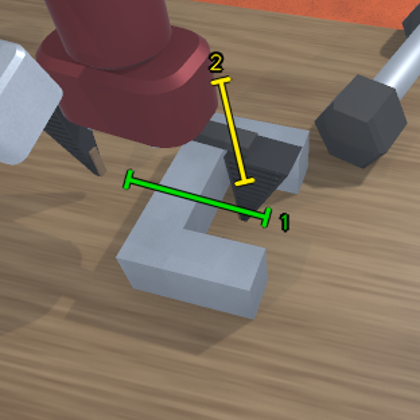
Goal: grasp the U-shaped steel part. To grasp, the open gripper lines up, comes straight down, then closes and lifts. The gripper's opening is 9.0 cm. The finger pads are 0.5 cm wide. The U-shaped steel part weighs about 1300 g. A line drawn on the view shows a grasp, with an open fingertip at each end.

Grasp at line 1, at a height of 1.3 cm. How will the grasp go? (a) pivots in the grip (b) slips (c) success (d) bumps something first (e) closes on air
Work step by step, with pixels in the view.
Open fingertips: (128, 179) and (266, 217)
Way in: clear.
The fingers overlap it by 1.9 cm from their tips.
Width at the pads: 2.4 cm
Once gripped, the pads press on it head-on.
Weight: about 1300 g
Center of mass: (214, 202), 1.6 cm horizontally from the middle of where it's gripped
The pads can hold that.
Answer: c
